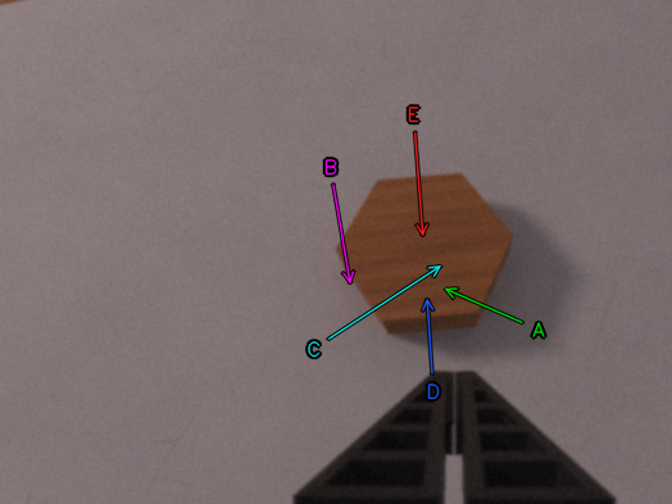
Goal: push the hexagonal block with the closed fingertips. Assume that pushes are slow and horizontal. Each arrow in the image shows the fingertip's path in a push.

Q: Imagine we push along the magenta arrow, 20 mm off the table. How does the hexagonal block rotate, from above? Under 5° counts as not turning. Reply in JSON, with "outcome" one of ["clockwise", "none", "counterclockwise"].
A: {"outcome": "counterclockwise"}
